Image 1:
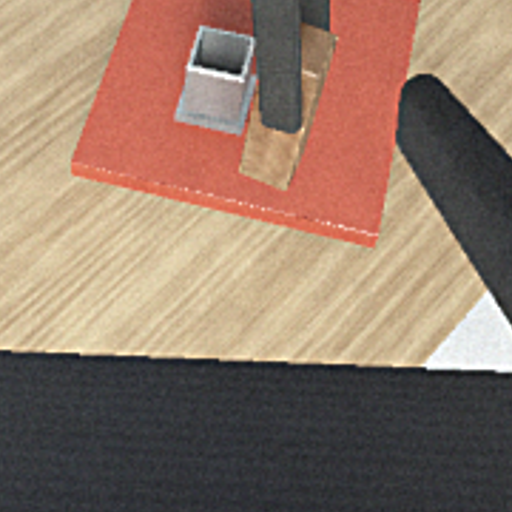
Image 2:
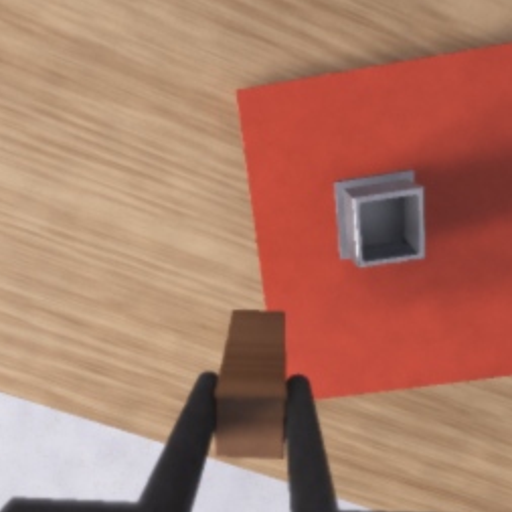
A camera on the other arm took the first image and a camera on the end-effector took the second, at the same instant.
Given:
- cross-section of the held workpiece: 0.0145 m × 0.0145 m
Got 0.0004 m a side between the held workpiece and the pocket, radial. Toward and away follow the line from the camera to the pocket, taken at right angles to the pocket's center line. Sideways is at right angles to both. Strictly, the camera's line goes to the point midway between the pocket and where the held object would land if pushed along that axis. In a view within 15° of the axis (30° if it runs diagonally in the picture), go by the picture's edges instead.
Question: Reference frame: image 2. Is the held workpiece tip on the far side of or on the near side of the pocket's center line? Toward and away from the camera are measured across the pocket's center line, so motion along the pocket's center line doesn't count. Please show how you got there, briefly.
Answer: Image 2: tip at (257, 334), pocket at (390, 228)
Image 1: tip at (271, 163), pocket at (221, 52)
Let g be the gap along the axis, d the offset away from image 2's camera, and s the offset to the right in image 2
s ≈ -42.4 mm
In image 2 it looks -8.3 mm out along the axis: 0.26 g + 0.85 d + 0.47 s = -8.3
In image 1 it looks -29.5 mm out along the axis: 0.65 g + 0.08 d + 0.76 s = -29.5
Solving: g = 2.6 mm, d = 12.9 mm
=> far side

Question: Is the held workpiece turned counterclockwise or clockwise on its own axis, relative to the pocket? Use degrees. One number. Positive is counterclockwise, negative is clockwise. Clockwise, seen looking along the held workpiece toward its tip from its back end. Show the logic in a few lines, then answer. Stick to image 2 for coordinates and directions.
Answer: Across its tip, its midline runs from (233, 333) to (281, 335)
Matched to the pocket, that would run from (234, 337) to (281, 331)
So it's rolled about 9° clockwise
=> -9

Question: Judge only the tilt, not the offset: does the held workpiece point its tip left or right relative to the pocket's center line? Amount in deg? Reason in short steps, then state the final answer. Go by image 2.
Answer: Tip at (257, 334)
50 mm back along its center line: (250, 420)
If it were straight, that would be at (257, 413)
The difference has a component of 9.0 px left
At about 4.75 px/mm, that's 9.0 / 4.75 = 1.9 mm
Its back end leans asin(1.9 / 50) = 2° that way, so its tip points right
=> 2° right

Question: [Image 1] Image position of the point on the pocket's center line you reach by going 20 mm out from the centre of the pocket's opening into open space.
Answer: (227, 7)

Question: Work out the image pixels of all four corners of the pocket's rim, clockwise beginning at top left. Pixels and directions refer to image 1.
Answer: (203, 28), (251, 39), (240, 76), (191, 65)

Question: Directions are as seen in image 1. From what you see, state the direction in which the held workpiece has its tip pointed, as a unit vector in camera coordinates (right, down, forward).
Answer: [-0.02, 0.54, 0.84]

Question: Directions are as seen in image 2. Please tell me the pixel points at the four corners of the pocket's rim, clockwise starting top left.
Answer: (358, 202), (419, 193), (420, 254), (362, 262)

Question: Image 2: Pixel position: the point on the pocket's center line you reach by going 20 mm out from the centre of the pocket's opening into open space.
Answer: (406, 243)

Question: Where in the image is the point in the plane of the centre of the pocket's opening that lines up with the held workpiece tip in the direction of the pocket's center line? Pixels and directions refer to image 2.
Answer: (257, 331)

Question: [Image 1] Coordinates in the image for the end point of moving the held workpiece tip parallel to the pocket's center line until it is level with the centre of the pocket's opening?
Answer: (270, 167)

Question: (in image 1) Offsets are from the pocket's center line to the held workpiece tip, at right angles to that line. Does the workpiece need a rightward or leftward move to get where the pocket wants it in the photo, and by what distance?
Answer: Leftward, 19.2 mm
